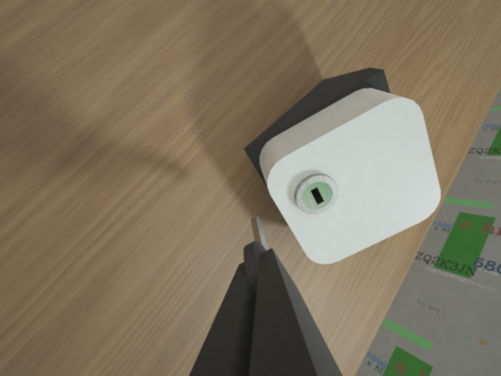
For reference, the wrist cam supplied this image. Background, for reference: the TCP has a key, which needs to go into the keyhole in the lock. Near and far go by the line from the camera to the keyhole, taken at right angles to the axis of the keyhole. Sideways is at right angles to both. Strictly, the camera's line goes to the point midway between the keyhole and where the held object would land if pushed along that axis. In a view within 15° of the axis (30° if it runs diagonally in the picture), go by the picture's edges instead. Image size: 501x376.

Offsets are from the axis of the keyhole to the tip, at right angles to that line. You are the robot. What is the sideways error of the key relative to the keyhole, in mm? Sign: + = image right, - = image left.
-26.6 mm
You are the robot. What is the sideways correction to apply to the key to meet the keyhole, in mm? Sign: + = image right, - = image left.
+26.6 mm
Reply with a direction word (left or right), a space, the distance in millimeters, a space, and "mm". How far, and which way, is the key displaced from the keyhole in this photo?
left 26.6 mm
